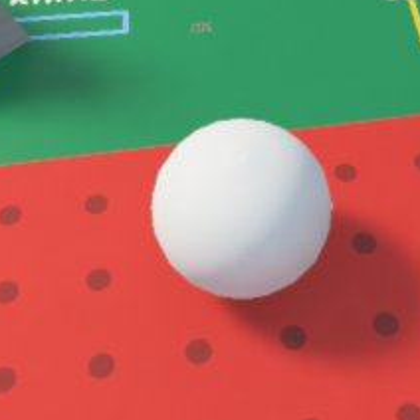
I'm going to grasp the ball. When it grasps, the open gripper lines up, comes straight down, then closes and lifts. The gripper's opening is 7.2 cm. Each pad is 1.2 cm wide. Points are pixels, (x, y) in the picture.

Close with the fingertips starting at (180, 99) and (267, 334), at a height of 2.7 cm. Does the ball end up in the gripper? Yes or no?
Yes
